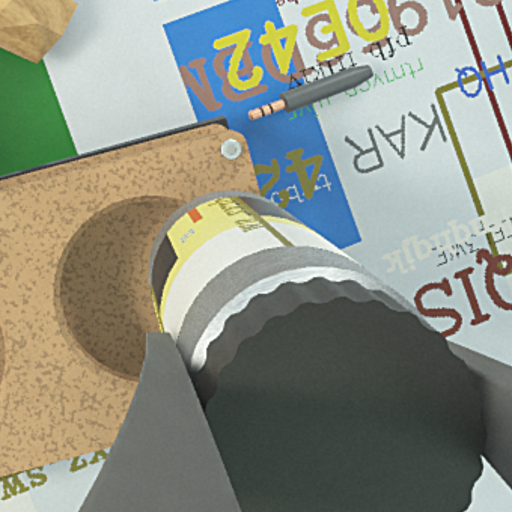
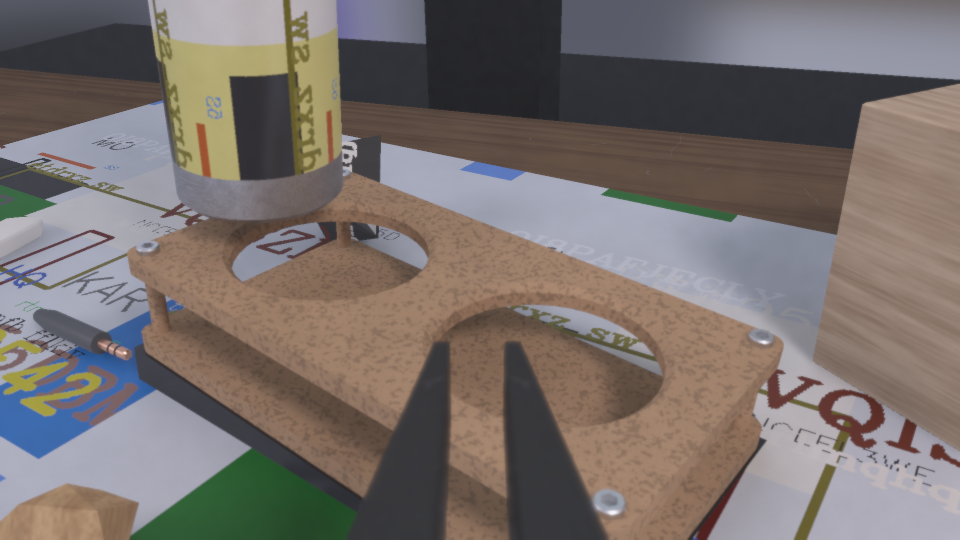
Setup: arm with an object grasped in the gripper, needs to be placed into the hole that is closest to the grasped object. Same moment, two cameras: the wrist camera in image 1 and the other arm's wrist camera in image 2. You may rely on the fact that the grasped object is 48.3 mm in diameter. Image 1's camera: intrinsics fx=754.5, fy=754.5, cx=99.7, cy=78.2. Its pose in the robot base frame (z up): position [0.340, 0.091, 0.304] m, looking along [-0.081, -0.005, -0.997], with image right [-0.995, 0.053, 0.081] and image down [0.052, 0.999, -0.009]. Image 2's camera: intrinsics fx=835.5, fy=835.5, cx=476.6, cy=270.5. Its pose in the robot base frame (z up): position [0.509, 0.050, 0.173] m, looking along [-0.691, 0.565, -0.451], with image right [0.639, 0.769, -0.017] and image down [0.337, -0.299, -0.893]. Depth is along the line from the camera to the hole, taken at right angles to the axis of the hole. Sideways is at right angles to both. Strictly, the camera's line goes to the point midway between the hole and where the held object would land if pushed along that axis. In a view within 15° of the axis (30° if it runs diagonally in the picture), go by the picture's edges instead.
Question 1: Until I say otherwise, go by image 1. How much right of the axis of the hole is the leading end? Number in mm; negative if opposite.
24
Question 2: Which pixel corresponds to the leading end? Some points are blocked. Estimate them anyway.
[228, 269]
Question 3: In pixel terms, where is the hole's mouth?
[151, 293]
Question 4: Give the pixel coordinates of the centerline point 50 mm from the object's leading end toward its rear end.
[267, 326]
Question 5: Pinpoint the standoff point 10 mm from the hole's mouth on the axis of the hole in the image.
[154, 303]
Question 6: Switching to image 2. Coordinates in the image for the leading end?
[262, 190]
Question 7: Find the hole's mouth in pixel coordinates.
[330, 245]
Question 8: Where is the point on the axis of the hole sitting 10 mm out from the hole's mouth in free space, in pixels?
[329, 215]
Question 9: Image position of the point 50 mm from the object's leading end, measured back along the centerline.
[246, 21]
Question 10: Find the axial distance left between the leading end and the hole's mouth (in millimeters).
12 mm
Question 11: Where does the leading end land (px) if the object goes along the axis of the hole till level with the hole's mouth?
[265, 226]
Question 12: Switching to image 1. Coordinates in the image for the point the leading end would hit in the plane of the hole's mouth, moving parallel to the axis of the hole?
[221, 259]
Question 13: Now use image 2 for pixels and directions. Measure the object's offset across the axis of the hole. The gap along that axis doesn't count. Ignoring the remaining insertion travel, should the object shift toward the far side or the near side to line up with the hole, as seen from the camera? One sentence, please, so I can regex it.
It should shift toward the near side.
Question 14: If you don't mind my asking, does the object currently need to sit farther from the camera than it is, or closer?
closer
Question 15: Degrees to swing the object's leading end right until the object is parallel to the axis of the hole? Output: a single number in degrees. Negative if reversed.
0
